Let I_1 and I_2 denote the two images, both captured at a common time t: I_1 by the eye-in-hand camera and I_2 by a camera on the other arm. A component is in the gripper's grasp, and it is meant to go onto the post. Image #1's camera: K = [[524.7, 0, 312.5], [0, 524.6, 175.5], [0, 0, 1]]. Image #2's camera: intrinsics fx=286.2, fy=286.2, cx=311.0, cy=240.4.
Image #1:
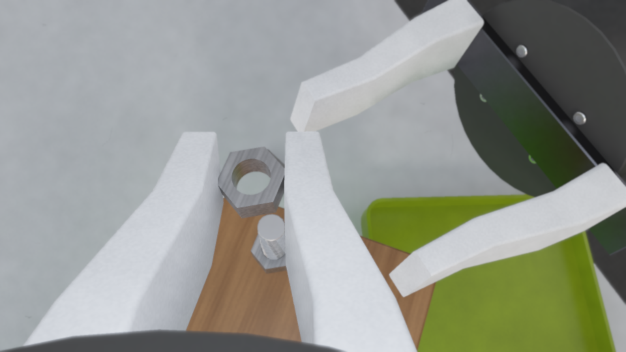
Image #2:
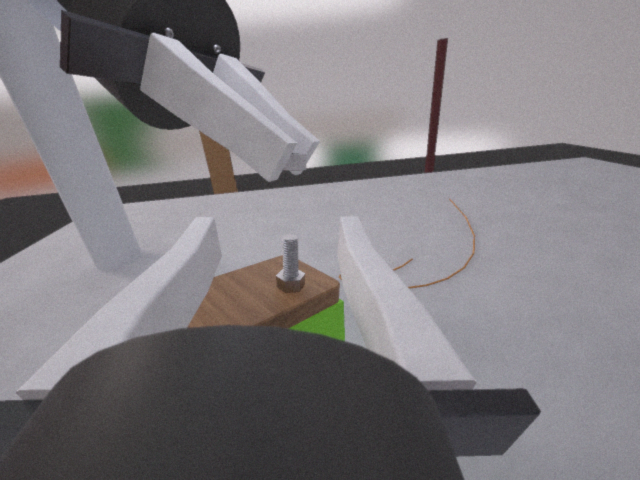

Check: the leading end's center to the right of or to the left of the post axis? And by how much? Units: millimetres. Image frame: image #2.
0 mm
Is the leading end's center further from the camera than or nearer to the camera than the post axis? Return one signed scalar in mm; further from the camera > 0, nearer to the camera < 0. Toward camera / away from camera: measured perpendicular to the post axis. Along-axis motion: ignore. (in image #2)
3
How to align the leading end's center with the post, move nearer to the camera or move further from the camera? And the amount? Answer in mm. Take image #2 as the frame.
nearer, 3 mm
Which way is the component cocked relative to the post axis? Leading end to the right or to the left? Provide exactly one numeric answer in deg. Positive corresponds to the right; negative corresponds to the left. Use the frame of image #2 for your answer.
-2
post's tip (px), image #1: (271, 227)
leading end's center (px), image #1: (255, 188)
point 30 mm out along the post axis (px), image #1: (266, 195)
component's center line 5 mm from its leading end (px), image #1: (252, 181)
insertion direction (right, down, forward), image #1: [-0.03, 0.40, 0.92]
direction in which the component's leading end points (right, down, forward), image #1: [0.02, 0.39, 0.92]
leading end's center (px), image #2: (290, 169)
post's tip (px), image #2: (290, 236)
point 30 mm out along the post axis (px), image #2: (290, 187)
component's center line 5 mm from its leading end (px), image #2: (290, 160)
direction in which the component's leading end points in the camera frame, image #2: [-0.04, 0.94, 0.33]
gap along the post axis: 39 mm
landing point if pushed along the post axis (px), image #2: (290, 235)
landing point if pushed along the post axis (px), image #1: (263, 231)
